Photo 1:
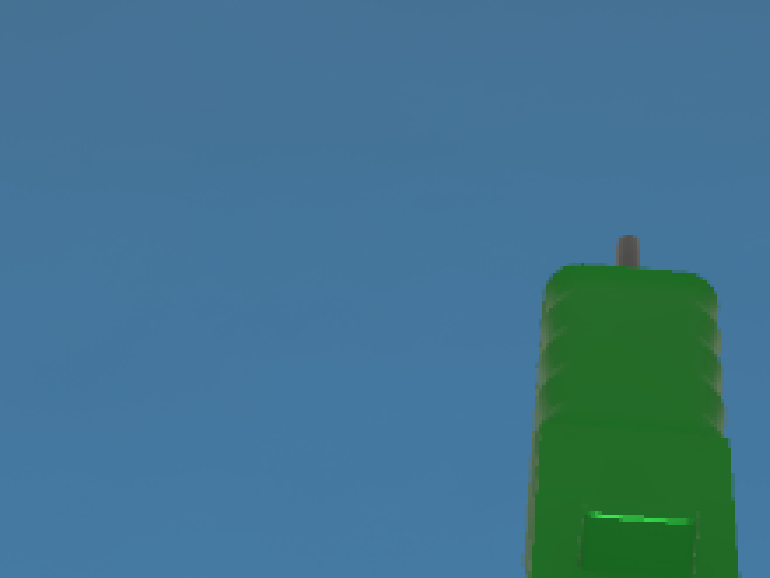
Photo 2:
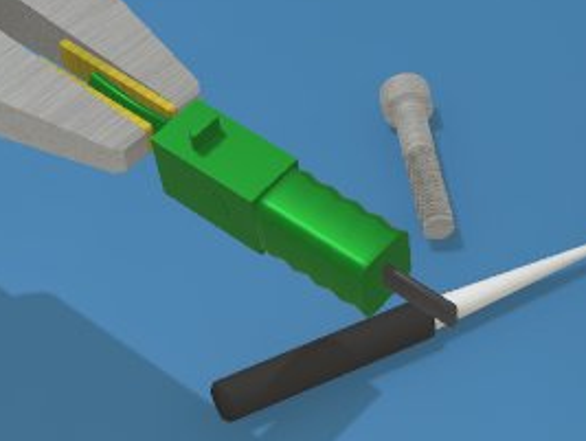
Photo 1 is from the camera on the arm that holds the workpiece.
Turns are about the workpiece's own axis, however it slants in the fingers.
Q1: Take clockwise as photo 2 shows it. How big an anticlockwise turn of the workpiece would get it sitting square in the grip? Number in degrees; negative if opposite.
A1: -4.9
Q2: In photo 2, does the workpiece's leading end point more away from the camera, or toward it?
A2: toward
